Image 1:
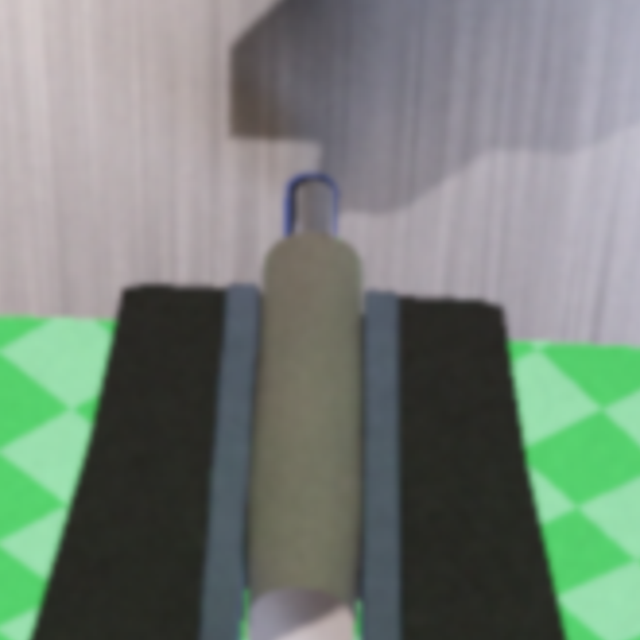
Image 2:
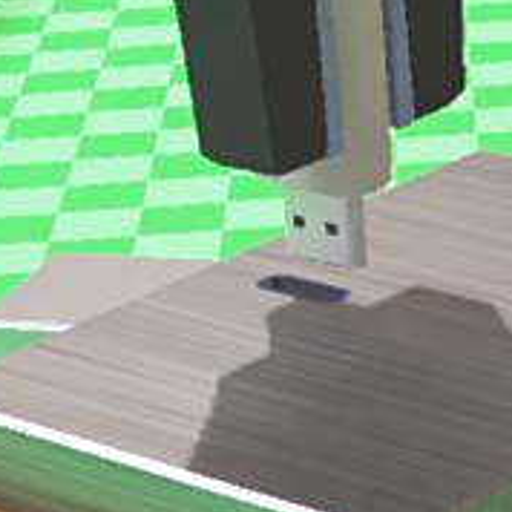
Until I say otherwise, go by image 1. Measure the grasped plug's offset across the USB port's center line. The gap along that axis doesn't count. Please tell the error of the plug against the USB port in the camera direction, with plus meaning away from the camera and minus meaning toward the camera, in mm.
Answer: -3.5 mm
